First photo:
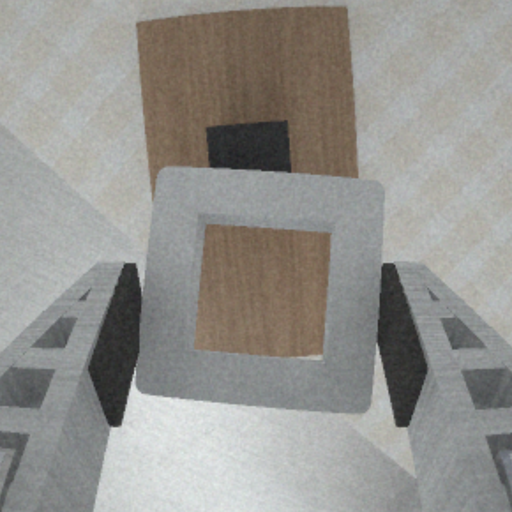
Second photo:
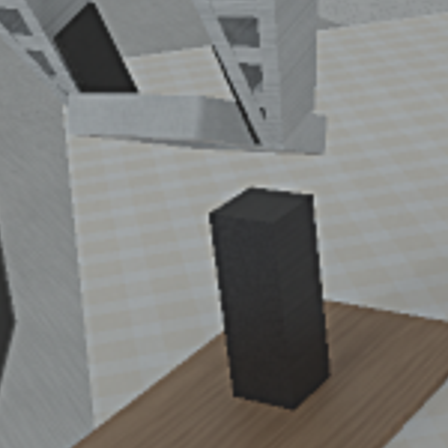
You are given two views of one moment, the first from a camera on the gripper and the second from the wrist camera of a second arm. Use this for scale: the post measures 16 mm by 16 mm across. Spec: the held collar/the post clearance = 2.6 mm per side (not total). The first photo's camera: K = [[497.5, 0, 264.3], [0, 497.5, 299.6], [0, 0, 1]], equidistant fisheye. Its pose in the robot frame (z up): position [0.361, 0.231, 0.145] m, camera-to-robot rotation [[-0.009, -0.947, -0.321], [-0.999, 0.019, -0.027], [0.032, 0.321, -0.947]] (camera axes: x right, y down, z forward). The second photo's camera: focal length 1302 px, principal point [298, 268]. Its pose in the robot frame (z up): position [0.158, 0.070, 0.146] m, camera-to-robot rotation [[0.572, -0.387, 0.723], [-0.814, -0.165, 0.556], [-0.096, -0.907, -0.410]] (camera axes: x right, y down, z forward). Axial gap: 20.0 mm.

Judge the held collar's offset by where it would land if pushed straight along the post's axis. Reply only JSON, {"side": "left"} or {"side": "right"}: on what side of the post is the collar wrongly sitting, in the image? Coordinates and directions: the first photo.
{"side": "right"}
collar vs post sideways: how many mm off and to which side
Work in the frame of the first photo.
2.0 mm, right
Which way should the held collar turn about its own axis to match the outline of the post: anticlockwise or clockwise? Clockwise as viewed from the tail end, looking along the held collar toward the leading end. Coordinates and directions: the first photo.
anticlockwise
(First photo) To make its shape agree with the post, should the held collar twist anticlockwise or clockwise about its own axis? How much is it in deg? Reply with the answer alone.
anticlockwise, 8.9°
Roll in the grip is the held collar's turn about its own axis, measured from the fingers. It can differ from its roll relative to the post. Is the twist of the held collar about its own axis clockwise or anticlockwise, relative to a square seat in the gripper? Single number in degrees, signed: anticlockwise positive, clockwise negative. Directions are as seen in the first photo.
-4.8
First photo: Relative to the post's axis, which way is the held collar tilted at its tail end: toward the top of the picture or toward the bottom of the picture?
up
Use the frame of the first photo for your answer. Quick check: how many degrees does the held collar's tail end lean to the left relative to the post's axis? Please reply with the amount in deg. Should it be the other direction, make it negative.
4.3
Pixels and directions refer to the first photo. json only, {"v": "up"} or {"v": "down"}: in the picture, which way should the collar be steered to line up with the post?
{"v": "up"}
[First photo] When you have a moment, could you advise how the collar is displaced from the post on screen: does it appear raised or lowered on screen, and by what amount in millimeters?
Lowered, 19.7 mm
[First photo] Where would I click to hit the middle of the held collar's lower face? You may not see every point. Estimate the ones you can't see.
[262, 290]
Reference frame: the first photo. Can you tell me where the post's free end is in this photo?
[249, 163]
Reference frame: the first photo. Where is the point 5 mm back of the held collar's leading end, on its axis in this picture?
[261, 287]
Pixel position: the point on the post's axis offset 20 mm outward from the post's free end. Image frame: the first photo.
[250, 170]
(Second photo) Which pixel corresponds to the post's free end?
[261, 204]
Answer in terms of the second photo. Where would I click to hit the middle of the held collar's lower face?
[196, 144]
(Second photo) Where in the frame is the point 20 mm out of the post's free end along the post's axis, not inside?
[250, 112]
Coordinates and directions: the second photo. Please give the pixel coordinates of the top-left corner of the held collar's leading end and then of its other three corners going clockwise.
[61, 133], [196, 139], [328, 155], [196, 149]
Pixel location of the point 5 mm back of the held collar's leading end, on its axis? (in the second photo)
[198, 118]
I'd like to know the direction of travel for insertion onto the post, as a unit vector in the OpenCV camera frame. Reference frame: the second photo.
[0.10, 0.91, 0.41]
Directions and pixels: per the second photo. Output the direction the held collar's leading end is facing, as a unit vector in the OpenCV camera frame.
[-0.08, 1.00, 0.05]
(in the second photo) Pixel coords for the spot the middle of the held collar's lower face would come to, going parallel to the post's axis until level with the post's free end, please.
[209, 240]
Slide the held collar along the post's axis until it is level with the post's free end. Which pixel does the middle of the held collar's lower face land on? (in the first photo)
[260, 260]
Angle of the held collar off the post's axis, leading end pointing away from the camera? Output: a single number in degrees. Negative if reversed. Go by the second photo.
-20.7
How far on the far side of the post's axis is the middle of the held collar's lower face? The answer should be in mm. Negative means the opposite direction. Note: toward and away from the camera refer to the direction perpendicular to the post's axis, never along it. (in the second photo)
-16.2
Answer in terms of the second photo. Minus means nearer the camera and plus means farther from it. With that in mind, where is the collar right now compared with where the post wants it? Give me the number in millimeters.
-16.2 mm
